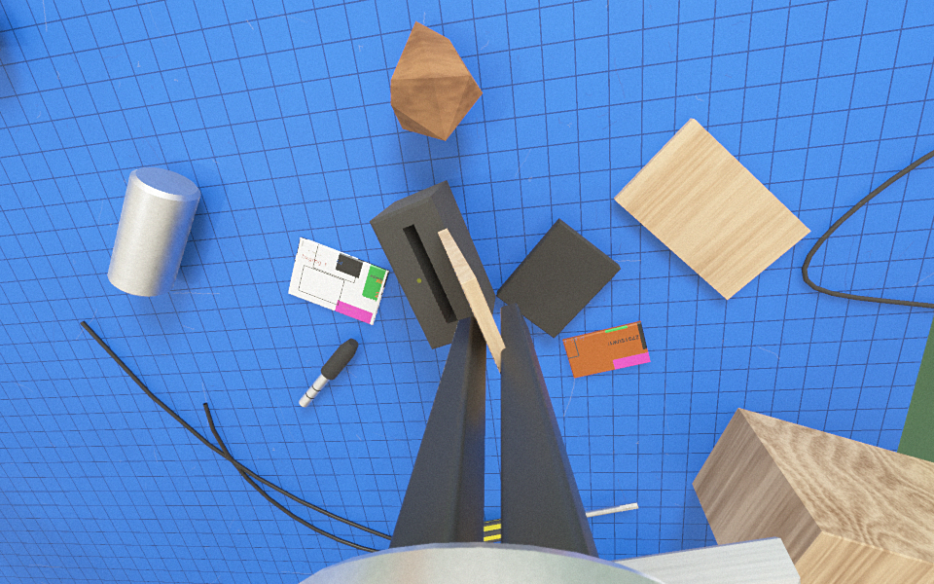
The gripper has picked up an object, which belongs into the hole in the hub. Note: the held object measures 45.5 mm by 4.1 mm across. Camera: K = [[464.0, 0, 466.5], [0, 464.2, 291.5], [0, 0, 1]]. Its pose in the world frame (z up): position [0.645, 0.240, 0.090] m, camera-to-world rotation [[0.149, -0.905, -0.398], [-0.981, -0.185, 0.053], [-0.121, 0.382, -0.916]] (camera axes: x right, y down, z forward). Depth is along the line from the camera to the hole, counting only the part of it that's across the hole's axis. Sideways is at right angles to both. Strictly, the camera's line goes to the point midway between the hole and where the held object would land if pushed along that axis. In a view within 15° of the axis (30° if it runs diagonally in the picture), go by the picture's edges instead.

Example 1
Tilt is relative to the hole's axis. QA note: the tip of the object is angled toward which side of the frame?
Left
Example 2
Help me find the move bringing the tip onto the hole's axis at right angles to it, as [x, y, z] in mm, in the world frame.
[-1.9, 14.0, 0.0]
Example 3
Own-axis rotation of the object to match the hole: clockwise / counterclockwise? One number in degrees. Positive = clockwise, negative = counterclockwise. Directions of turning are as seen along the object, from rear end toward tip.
0
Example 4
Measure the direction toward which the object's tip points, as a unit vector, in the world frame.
[-0.13, 0.24, -0.96]
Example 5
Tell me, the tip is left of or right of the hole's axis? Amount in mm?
13 mm right
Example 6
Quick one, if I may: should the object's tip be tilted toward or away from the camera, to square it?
Toward
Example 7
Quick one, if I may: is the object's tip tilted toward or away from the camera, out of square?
Away
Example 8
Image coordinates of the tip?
[463, 279]
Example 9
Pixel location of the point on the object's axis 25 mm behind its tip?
[472, 296]
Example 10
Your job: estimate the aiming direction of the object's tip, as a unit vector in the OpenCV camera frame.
[-0.14, -0.29, 0.95]
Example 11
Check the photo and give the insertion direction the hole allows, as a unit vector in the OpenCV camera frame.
[0.12, -0.38, 0.92]
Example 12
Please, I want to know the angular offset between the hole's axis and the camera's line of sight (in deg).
24
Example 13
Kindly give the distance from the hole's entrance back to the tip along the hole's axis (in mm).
1
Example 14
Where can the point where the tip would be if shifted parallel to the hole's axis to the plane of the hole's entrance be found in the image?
[463, 278]
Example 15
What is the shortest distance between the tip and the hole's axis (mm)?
14
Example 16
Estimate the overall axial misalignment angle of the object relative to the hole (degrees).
16
